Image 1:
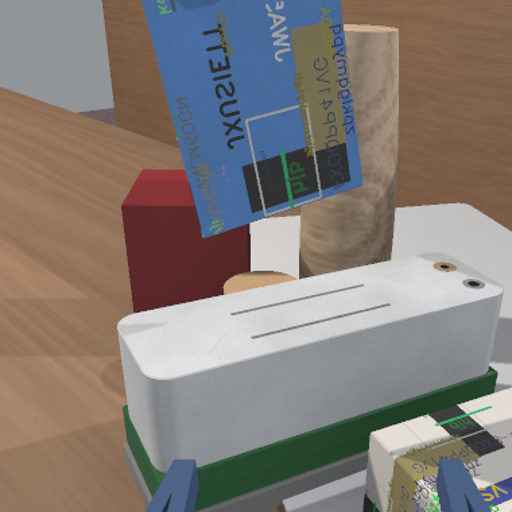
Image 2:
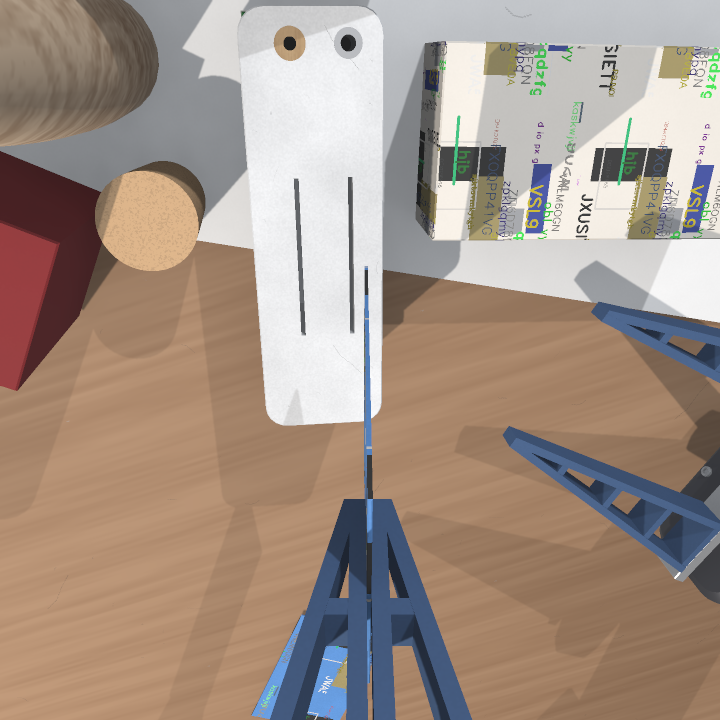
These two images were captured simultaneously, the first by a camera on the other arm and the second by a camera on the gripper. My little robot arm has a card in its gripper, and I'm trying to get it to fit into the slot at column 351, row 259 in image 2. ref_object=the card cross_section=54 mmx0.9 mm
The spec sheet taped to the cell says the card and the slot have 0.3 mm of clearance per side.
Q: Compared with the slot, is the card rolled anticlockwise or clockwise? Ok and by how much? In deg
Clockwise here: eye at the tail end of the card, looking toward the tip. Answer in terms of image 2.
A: 0°

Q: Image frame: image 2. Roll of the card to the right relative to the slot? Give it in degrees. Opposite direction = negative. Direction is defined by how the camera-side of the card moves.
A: 0

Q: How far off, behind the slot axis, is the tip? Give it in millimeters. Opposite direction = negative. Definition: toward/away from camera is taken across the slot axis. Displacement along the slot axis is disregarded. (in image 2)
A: 15.0

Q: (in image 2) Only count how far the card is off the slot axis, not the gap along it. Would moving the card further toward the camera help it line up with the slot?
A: Yes

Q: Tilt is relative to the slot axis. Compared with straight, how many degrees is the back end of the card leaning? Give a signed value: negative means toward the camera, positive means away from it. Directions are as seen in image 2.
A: +8°

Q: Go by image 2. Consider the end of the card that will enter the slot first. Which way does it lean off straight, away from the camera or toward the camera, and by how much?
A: Toward the camera, 8°

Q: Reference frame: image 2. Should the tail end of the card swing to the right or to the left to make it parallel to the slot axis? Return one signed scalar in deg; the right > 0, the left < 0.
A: 8

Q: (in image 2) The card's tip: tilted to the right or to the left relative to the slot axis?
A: right

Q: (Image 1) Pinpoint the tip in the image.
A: (286, 210)

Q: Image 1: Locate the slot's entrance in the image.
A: (324, 320)

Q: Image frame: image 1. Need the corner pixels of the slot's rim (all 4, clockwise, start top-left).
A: (252, 336), (387, 303), (390, 305), (254, 338)

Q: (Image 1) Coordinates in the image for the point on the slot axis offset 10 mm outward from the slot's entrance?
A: (326, 294)

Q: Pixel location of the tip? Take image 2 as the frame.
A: (365, 349)

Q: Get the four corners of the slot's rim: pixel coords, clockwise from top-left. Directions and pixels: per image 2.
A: (347, 179), (352, 179), (354, 331), (350, 331)

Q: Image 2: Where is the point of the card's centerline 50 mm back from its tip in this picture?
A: (367, 467)

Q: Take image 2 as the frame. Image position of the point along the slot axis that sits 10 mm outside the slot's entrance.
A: (353, 267)

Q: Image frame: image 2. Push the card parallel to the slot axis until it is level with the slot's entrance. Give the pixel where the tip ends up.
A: (353, 301)

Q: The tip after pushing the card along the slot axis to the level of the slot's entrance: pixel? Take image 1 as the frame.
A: (285, 330)

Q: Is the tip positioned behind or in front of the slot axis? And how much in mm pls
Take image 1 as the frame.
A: in front, 7.9 mm

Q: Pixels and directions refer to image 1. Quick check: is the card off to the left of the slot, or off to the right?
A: It's off to the left.

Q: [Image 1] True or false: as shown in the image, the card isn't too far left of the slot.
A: False
